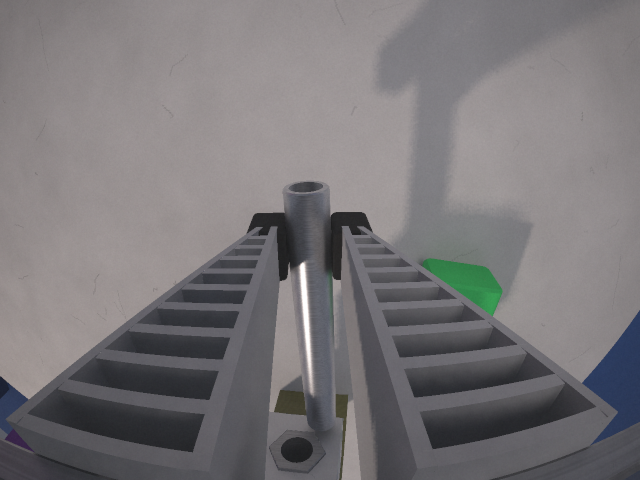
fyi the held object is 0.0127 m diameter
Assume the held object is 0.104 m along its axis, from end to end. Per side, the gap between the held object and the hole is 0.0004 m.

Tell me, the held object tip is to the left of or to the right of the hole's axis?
Right

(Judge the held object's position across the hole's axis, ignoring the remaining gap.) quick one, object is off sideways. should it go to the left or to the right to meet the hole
to the left

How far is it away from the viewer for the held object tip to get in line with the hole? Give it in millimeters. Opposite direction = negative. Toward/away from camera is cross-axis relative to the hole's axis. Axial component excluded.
-14

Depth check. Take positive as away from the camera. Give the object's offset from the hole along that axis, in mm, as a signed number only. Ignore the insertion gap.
+14

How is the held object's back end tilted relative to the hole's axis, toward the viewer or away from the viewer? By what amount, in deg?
Toward, 4°

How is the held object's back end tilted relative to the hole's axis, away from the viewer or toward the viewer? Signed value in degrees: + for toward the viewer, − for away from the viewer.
4

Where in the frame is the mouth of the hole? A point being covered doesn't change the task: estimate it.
[296, 449]

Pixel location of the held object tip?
[321, 419]

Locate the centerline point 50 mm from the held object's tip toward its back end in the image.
[315, 339]

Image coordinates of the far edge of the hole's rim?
[296, 437]

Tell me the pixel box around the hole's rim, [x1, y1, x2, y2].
[280, 437, 312, 462]

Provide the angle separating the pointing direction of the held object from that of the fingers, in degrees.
90°

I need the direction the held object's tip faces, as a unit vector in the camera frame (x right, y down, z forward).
[0.05, 0.89, 0.45]

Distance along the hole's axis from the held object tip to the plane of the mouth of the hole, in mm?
3 mm

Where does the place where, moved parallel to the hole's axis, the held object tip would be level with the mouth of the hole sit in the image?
[321, 423]

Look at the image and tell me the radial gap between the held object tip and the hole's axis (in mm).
18 mm
